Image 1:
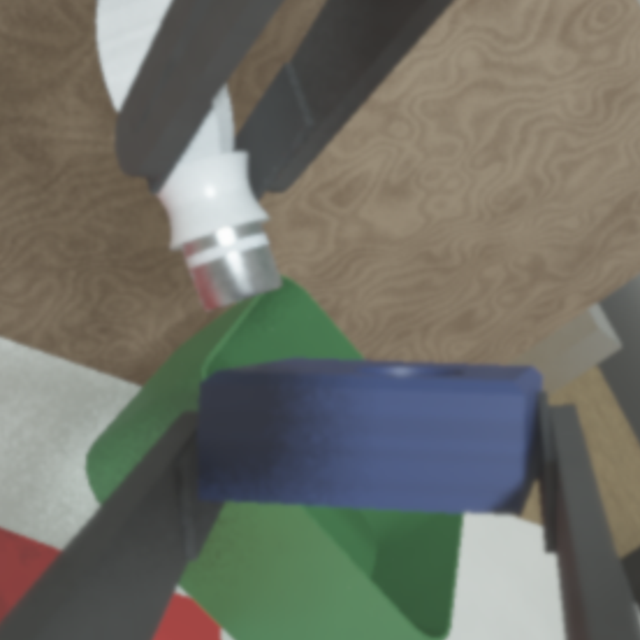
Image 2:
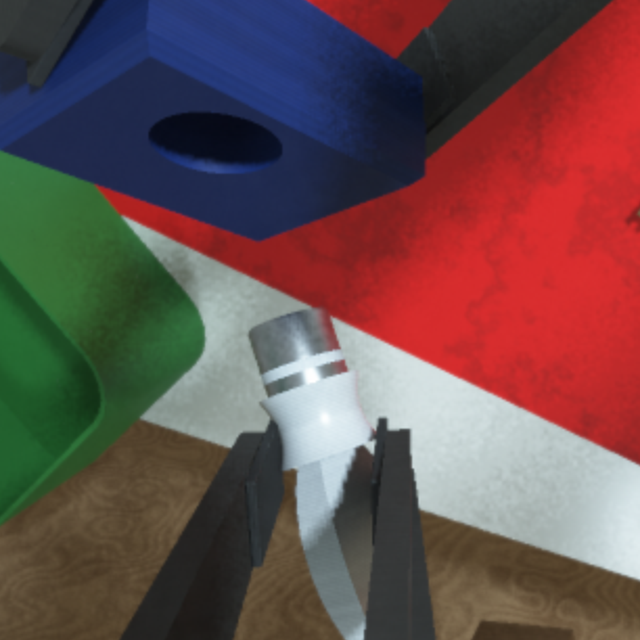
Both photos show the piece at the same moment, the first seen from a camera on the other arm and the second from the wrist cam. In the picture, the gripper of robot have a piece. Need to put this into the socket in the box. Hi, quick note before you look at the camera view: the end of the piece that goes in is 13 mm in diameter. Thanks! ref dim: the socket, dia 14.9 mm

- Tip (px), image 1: (244, 298)
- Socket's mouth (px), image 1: (409, 371)
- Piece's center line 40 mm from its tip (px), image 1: (160, 62)
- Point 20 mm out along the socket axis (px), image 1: (414, 221)
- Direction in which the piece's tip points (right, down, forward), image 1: [0.32, 0.95, 0.06]
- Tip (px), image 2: (287, 319)
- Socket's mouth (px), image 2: (216, 145)
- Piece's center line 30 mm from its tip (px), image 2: (346, 501)
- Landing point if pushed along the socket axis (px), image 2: (289, 266)
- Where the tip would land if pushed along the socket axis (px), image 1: (242, 353)
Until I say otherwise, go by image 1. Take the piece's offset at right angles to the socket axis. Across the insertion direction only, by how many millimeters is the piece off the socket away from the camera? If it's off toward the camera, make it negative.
+33.2 mm
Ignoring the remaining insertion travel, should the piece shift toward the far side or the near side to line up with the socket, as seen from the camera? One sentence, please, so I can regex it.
It should shift toward the near side.
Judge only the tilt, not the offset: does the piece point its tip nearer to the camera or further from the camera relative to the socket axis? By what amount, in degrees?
0°
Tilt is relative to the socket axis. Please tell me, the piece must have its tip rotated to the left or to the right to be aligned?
To the left.
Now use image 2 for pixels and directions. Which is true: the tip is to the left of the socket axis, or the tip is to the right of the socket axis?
Right
